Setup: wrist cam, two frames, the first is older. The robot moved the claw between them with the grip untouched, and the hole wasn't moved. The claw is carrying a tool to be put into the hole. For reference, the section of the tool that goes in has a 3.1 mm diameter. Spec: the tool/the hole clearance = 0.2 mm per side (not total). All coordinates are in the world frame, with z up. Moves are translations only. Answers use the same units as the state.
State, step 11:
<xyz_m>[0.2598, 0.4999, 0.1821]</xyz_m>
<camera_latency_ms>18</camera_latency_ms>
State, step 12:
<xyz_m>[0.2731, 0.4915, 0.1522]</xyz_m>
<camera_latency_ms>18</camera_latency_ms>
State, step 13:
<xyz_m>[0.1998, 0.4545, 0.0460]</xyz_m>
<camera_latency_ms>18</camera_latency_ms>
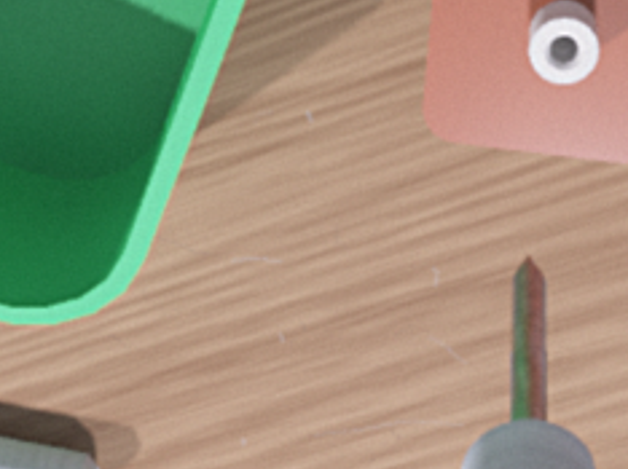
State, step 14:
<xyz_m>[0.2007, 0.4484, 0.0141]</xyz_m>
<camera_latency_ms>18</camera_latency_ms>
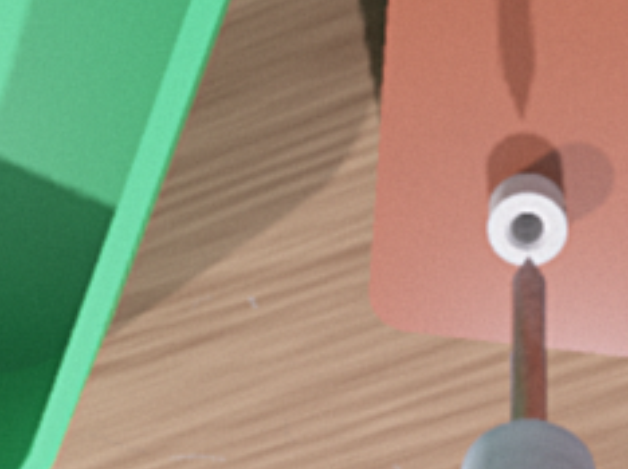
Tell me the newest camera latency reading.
18 ms
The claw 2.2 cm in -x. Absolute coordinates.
[0.1787, 0.4484, 0.0141]
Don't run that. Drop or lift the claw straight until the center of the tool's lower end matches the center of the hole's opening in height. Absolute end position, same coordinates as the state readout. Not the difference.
[0.2007, 0.4484, 0.0087]
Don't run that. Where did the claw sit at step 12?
[0.2731, 0.4915, 0.1522]
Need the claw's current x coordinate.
0.2007
